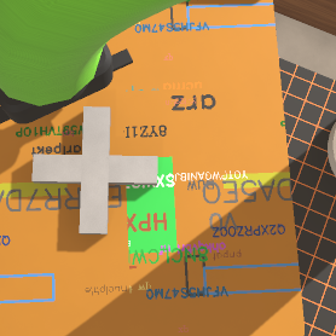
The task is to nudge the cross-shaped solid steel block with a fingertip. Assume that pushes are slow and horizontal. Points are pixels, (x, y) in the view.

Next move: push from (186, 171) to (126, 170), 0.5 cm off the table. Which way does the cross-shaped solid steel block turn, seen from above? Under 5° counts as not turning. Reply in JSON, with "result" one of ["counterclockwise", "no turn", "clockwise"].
{"result": "no turn"}
